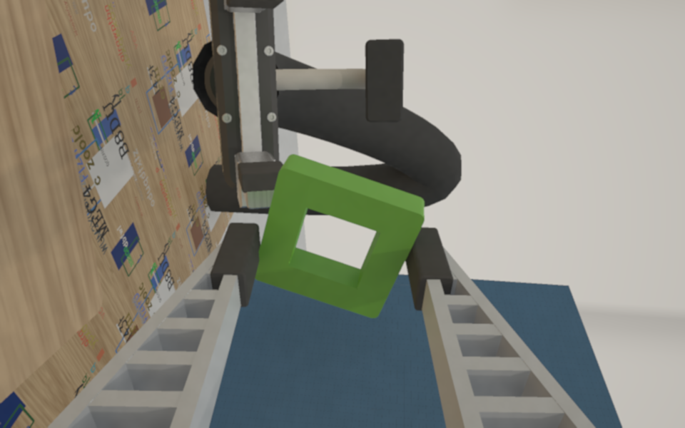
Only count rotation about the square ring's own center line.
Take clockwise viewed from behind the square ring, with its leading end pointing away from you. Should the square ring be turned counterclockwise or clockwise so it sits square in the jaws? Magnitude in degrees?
counterclockwise, 15°

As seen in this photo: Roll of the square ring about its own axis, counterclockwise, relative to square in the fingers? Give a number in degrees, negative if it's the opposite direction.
-15

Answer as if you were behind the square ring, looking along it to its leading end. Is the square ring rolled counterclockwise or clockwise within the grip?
clockwise

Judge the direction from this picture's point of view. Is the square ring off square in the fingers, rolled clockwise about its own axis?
yes
